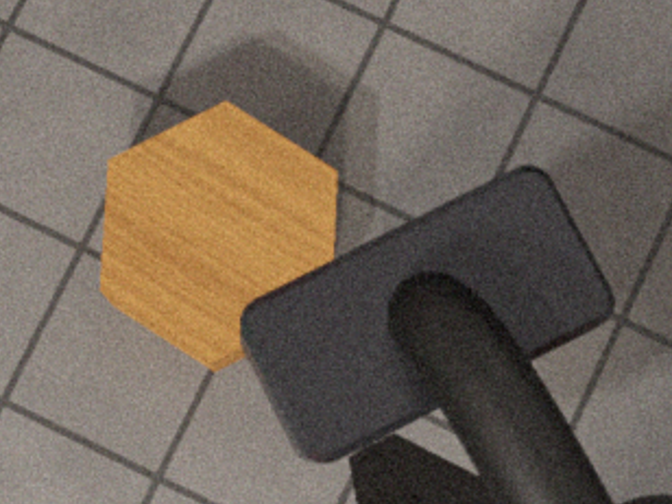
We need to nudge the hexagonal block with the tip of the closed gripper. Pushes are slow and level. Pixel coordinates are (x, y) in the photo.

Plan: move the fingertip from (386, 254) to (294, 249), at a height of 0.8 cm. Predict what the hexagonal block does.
It slides along with almost no turn.
